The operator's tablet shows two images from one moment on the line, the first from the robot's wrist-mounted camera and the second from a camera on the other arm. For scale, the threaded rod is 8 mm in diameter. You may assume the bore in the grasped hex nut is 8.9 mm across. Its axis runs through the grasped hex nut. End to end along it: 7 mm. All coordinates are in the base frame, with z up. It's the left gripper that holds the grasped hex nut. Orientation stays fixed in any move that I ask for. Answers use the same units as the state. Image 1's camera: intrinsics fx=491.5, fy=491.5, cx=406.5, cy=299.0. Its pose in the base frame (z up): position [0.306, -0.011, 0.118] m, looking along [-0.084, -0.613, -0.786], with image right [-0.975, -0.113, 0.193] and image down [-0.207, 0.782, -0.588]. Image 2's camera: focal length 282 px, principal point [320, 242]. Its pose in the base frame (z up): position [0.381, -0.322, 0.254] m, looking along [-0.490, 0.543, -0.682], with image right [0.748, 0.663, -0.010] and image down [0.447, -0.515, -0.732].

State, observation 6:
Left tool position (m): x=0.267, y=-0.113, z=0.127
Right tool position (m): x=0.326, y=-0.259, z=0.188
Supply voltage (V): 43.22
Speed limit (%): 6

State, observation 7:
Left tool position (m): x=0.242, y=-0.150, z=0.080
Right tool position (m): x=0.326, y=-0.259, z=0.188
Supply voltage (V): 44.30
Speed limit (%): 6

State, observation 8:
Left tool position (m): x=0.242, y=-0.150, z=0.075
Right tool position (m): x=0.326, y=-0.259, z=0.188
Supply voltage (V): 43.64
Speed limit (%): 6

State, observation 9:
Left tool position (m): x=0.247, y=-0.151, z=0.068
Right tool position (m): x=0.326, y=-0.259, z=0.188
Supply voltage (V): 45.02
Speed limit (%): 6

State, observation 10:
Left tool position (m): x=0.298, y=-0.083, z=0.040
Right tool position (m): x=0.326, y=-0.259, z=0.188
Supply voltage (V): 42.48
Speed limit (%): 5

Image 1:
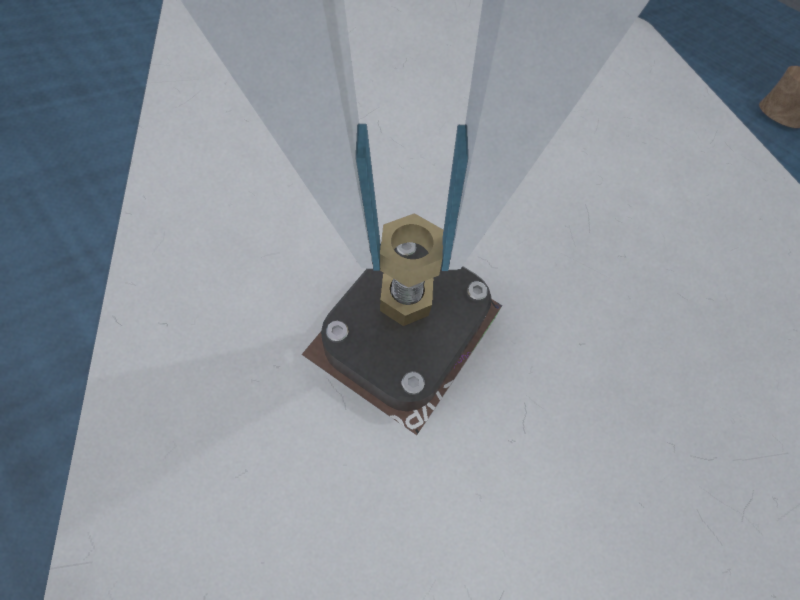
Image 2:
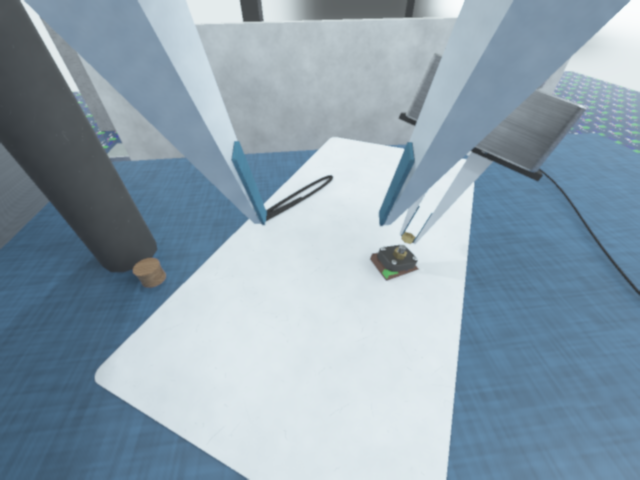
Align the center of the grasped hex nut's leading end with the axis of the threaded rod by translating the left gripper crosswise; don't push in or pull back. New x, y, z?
x=0.298, y=-0.084, z=0.040

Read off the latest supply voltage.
42.48 V

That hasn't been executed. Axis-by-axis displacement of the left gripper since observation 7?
x=0.056, y=0.067, z=-0.040

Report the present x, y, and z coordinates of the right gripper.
x=0.326, y=-0.259, z=0.188
